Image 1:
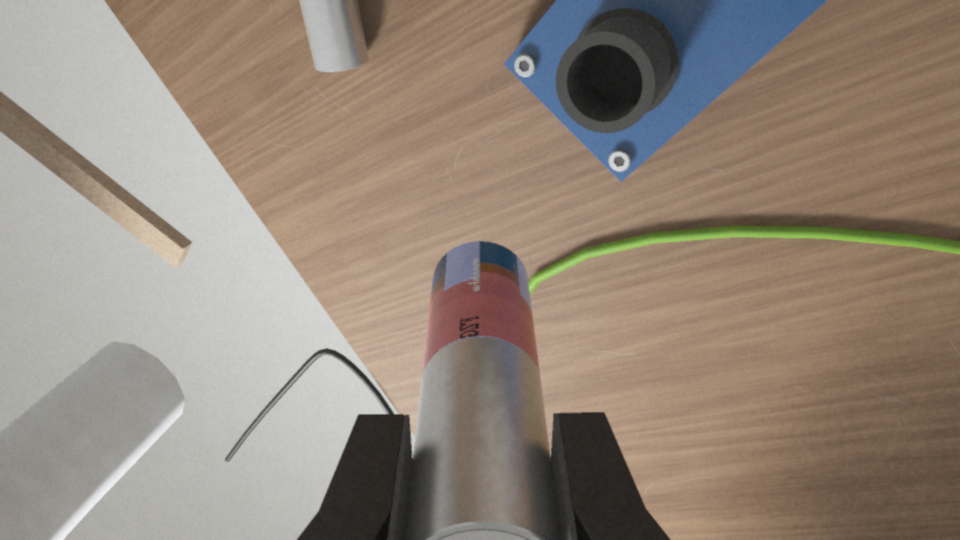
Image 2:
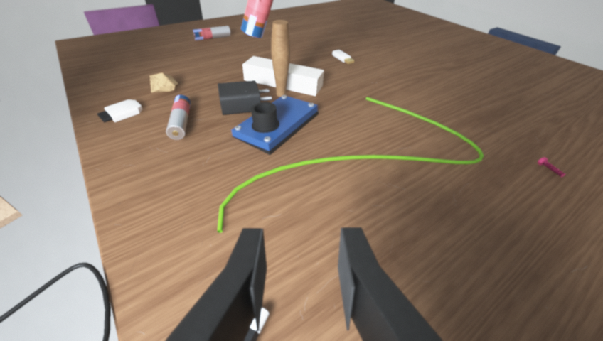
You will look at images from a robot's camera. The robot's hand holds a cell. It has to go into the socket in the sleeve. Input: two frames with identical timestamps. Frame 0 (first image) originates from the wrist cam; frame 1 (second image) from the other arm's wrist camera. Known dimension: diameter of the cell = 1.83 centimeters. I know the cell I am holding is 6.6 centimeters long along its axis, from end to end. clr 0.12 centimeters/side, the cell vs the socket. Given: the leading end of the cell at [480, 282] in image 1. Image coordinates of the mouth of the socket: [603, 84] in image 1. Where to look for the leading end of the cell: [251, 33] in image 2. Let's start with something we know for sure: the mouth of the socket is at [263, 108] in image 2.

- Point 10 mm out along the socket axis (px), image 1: [593, 94]
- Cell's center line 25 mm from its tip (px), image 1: [480, 362]
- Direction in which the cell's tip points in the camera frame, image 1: [0.00, -0.49, 0.87]
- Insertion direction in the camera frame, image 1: [0.41, -0.48, 0.78]
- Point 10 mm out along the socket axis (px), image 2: [262, 99]
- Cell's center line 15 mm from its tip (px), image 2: [256, 14]
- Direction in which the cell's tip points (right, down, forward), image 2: [-0.38, 0.74, 0.55]
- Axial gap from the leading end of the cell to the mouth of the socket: 78.5 mm
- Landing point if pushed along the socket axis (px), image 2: [262, 116]
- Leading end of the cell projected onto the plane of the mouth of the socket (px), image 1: [596, 144]
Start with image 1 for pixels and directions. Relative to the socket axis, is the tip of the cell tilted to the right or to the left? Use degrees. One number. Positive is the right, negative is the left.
-24
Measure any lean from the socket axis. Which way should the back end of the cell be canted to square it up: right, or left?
It should be canted left.
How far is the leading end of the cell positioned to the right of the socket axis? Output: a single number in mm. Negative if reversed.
-0.6
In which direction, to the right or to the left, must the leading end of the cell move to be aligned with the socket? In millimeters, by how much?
0.6 mm right
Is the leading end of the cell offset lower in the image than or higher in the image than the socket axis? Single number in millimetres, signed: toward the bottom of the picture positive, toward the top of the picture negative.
16.9
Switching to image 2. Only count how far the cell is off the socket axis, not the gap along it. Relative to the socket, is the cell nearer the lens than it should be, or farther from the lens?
Nearer
